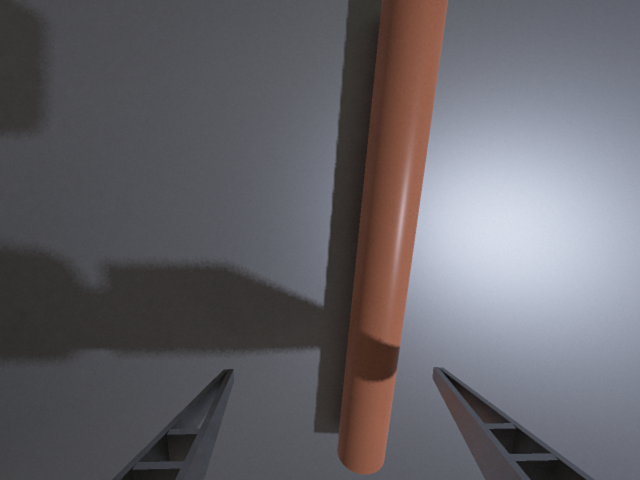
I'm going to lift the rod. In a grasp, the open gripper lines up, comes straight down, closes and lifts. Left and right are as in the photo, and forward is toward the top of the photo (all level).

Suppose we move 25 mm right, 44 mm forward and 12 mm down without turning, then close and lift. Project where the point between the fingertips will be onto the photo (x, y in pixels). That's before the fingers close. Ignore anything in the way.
(405, 239)

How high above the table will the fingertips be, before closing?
7 mm

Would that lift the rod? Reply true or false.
true
